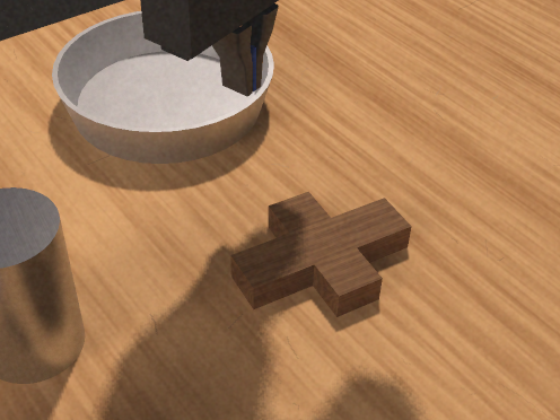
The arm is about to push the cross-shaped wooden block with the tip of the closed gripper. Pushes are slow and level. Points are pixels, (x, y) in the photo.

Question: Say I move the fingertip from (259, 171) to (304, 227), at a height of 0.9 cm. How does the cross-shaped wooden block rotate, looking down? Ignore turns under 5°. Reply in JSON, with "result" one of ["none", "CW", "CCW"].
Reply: {"result": "none"}
